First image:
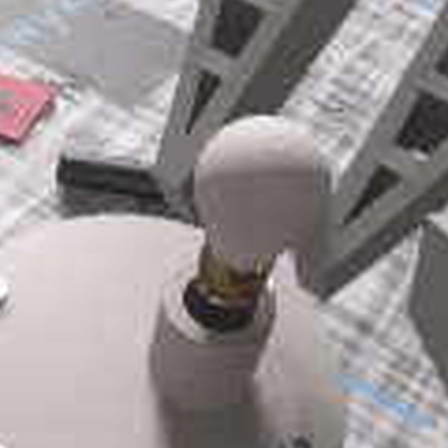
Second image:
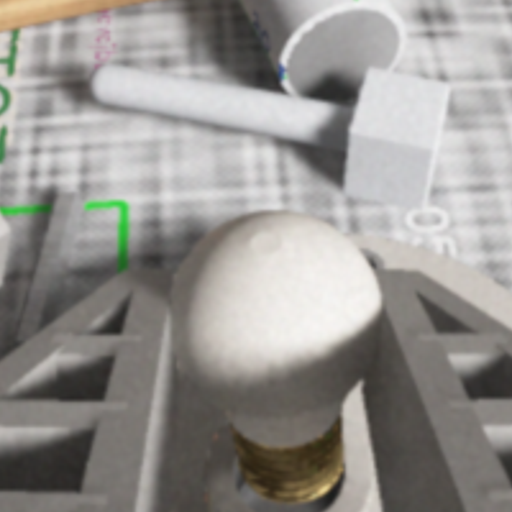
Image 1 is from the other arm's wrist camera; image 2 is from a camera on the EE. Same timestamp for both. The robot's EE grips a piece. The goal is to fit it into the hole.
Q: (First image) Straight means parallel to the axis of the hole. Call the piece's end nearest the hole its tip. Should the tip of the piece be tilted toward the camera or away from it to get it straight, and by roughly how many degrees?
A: Toward the camera, 9°

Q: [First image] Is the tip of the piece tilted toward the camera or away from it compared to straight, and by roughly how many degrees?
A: Away from the camera, 9°

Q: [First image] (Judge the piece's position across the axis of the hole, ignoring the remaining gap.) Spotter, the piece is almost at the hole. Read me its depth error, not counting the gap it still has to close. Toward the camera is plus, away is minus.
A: -1.0 mm

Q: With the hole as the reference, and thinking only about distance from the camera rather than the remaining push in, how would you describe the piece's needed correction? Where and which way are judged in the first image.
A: Closer to the camera

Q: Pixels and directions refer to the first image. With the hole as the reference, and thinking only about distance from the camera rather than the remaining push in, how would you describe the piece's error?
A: Further from the camera than the target
